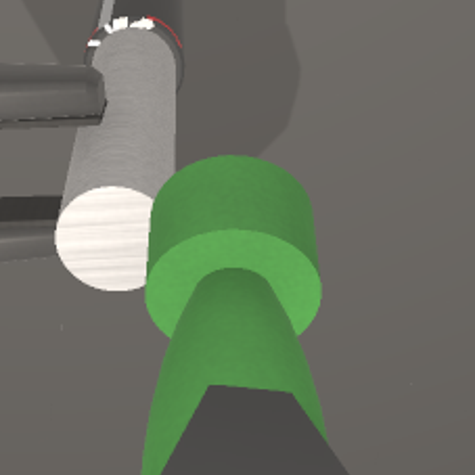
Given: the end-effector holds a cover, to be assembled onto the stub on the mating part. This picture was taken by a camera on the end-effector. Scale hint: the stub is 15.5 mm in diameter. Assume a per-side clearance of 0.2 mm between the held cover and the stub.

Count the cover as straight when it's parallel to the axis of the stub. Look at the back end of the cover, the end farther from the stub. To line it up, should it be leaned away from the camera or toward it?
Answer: Toward it
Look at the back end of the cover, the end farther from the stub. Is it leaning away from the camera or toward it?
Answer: Away
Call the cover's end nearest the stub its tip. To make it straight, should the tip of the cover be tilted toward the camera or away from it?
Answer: The tip should be tilted 12° away from the camera.
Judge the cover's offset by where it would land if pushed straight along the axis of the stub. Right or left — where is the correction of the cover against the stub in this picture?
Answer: Left
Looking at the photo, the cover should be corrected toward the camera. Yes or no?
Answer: No
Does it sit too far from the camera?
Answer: No.
